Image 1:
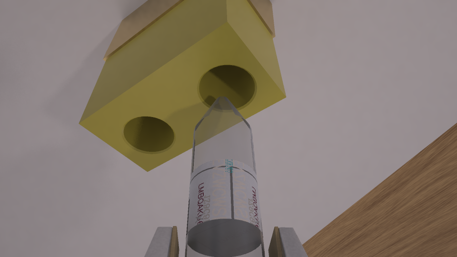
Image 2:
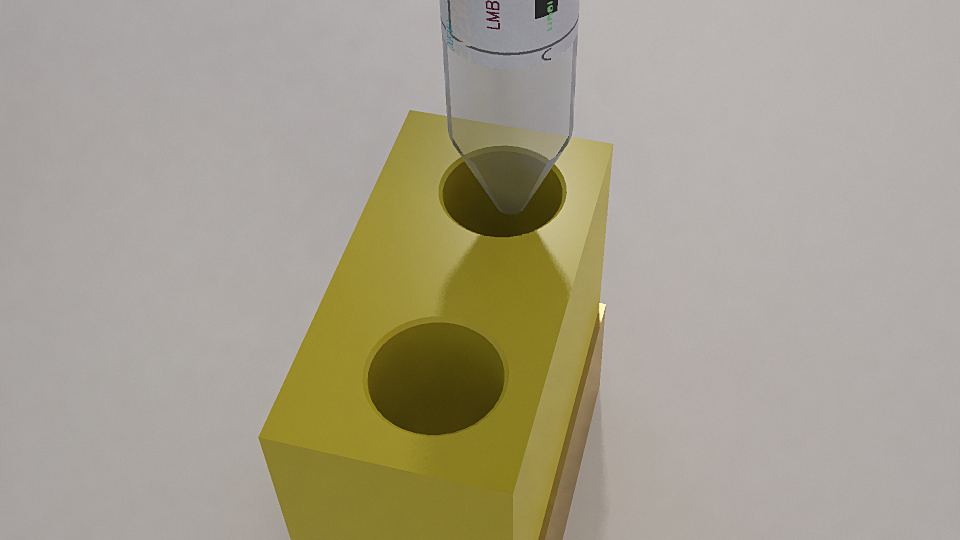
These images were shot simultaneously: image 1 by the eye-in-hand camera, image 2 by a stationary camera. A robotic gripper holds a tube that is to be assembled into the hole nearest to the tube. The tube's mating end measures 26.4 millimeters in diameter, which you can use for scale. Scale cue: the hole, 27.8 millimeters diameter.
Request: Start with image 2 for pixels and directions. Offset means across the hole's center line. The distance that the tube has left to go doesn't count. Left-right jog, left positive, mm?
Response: 2 mm

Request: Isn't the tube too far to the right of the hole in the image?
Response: Yes

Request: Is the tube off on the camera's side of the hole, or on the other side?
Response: the camera's side
